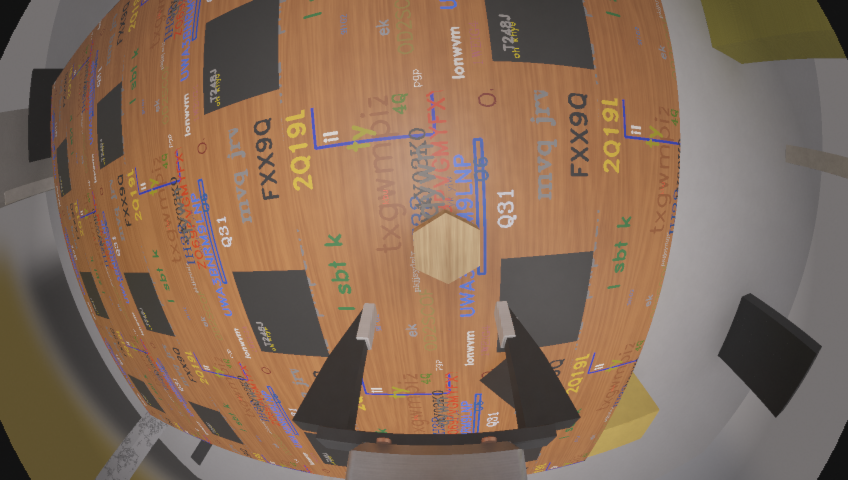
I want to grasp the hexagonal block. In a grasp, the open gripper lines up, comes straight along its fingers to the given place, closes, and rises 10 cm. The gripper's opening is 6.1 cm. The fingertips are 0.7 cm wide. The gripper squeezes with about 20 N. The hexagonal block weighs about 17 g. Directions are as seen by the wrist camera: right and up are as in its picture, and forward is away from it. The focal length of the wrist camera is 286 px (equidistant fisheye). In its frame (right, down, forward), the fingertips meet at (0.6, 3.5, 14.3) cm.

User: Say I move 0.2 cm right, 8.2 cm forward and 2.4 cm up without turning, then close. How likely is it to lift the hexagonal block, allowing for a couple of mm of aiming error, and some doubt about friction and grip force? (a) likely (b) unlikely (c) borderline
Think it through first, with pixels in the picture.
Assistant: Open fingertips: (395, 254) and (472, 253)
Their height above the table: 0.4 cm
Way in: a finger hits the hexagonal block at (479, 266).
Answer: b
